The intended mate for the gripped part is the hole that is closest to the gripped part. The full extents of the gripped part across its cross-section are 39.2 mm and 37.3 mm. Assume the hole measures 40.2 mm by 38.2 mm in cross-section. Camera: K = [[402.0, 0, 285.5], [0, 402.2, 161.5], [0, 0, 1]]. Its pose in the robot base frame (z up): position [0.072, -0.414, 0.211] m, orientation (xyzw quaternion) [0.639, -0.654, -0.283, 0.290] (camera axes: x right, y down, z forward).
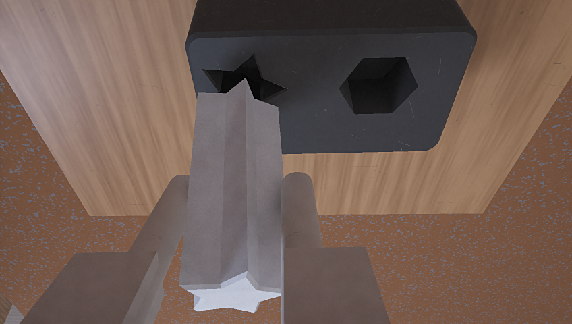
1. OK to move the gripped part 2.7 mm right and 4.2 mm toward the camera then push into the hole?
No. Tilt the gripped part's rear end 4° left and 4° toward the camera, pivoting on its tip. Then make that move, and push it straight in.
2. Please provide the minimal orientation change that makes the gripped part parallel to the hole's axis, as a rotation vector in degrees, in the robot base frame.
[-3, 4, 0]
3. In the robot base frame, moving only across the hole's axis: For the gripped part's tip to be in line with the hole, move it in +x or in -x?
+x
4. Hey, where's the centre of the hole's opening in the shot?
(243, 90)
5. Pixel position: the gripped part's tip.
(236, 107)
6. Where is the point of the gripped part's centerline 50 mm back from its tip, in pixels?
(235, 191)
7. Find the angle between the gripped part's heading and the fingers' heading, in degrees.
29°
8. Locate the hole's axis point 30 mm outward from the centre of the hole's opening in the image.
(239, 131)
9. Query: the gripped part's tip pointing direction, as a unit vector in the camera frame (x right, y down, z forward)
[-0.07, -0.79, 0.61]
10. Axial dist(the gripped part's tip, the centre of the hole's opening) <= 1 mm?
no
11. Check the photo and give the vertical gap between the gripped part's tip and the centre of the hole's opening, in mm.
8.7 mm
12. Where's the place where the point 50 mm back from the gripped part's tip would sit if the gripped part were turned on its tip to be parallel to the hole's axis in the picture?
(228, 186)
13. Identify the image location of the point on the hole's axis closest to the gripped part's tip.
(242, 101)
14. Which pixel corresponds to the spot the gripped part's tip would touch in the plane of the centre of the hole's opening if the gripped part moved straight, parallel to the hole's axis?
(237, 96)
